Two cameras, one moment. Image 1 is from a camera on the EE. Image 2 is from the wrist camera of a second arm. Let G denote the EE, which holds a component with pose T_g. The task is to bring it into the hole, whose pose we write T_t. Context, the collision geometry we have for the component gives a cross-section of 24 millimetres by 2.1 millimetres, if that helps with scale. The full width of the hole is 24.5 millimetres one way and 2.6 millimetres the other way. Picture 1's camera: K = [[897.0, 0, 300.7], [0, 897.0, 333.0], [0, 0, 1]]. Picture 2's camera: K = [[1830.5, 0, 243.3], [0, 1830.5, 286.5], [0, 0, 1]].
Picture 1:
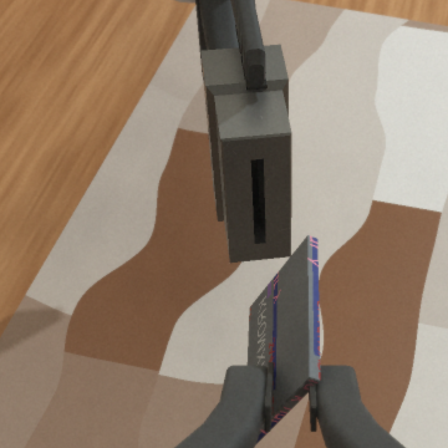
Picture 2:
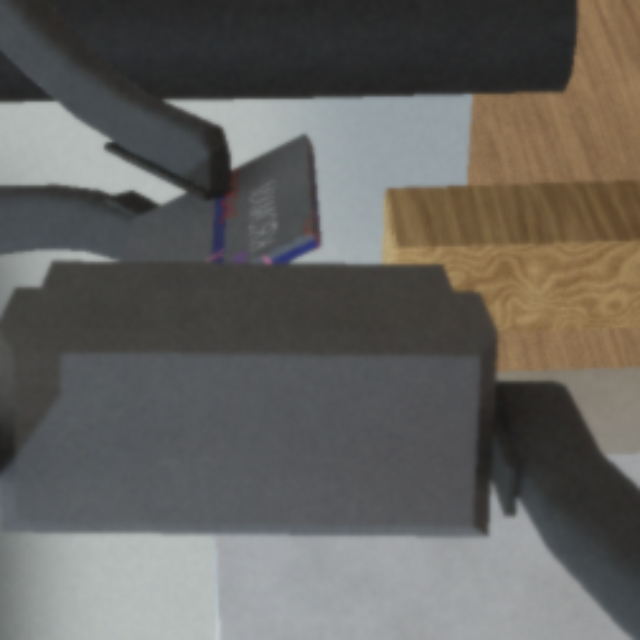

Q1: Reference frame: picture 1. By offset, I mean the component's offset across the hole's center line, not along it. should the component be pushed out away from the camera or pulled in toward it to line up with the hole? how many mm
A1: pushed out away from the camera, 3 mm
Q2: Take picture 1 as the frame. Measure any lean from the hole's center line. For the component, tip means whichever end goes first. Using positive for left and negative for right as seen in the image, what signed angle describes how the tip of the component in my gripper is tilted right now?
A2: -8.3°
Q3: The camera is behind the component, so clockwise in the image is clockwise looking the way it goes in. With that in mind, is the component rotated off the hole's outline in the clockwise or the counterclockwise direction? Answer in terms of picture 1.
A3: It's rotated off in the clockwise direction.
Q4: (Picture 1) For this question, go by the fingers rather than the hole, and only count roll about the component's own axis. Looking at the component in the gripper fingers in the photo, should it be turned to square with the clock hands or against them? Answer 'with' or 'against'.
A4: against
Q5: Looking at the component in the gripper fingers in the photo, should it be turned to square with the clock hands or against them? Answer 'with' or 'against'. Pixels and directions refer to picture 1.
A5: against
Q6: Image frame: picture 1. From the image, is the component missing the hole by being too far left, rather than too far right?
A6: No
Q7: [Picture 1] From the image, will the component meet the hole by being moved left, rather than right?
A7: Yes
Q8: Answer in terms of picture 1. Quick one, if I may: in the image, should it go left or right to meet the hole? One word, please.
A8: left
